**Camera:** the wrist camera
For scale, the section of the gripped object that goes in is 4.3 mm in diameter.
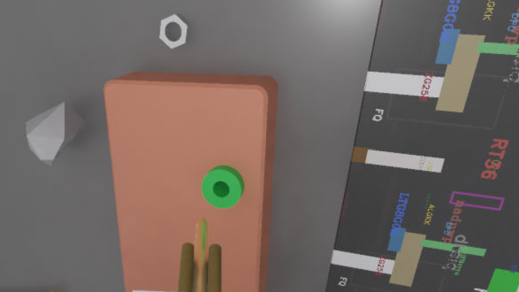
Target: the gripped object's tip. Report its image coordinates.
(202, 216)
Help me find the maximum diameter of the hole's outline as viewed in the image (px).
17 px
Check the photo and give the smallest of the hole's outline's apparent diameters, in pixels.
16 px
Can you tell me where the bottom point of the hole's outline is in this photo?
(220, 197)
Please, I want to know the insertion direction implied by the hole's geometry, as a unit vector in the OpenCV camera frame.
[0.31, -0.46, 0.83]
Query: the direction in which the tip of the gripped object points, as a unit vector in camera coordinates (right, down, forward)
[0.03, -0.53, 0.85]
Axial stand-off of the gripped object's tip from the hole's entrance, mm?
4.2 mm
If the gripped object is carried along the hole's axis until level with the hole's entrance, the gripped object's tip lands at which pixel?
(206, 212)
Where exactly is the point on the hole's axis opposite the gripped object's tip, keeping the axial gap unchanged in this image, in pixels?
(217, 193)
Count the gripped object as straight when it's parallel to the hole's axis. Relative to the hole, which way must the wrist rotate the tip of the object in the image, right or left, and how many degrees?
Right, 16.4 degrees
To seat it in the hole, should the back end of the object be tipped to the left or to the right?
left
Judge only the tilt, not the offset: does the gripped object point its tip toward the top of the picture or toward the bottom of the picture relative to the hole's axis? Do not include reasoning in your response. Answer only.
up
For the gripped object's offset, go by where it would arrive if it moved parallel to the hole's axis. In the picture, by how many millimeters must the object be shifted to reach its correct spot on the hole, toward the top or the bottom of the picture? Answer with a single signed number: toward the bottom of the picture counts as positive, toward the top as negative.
-9.4 mm
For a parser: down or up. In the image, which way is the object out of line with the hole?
down
